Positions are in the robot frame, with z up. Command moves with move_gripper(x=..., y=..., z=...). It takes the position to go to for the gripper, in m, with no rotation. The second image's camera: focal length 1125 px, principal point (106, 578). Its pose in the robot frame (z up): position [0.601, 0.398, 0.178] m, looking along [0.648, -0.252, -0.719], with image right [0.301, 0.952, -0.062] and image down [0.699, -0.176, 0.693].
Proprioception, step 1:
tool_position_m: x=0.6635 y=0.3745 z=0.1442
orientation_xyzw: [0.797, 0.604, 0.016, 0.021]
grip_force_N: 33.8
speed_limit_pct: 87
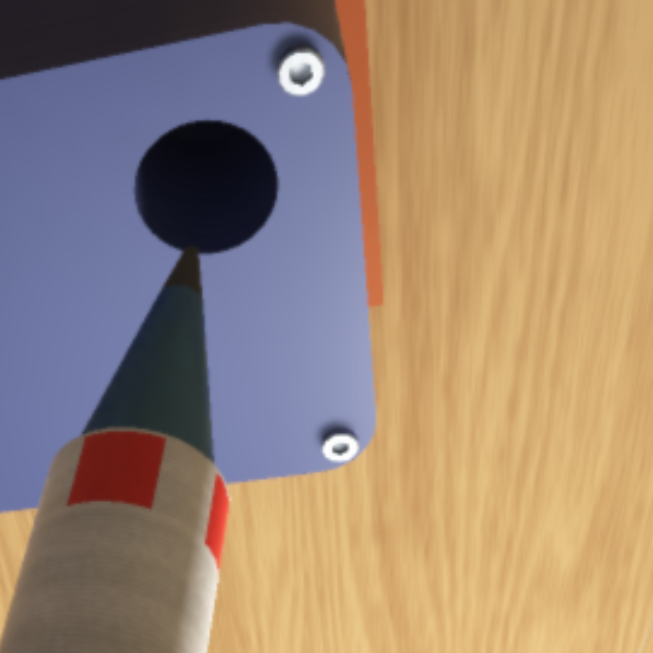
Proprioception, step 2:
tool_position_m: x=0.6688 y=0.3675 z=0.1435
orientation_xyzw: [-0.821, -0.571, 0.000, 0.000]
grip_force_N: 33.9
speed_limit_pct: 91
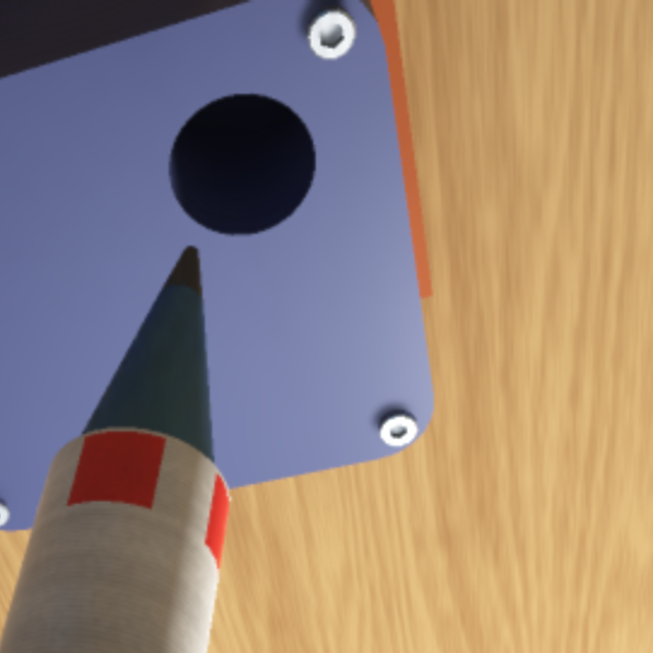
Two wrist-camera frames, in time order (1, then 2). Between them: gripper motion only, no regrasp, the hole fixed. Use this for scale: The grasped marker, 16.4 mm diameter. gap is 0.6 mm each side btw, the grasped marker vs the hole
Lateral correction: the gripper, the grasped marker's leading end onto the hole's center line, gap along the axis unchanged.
move_gripper(x=0.6706, y=0.3732, z=0.1435)

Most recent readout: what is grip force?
33.9 N

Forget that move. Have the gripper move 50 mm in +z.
move_gripper(x=0.6688, y=0.3675, z=0.1935)

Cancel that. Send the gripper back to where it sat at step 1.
move_gripper(x=0.6635, y=0.3745, z=0.1442)
